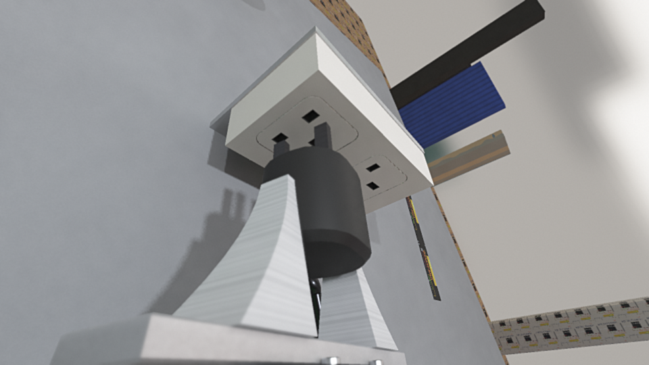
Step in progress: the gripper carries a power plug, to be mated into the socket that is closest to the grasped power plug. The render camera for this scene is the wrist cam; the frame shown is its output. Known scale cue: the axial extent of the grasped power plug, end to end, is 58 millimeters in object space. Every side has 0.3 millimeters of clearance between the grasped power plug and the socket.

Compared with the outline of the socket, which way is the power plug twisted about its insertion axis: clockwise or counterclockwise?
It's twisted clockwise.
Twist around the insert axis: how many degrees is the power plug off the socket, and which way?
12°, clockwise
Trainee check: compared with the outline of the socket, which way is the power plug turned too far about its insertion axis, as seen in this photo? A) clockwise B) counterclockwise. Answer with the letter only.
A
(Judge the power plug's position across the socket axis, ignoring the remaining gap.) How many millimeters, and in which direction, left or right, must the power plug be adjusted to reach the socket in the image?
1.8 mm, left
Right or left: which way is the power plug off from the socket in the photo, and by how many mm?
Right, 1.8 mm
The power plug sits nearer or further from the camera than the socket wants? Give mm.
Nearer, 5.5 mm.
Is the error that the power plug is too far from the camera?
No
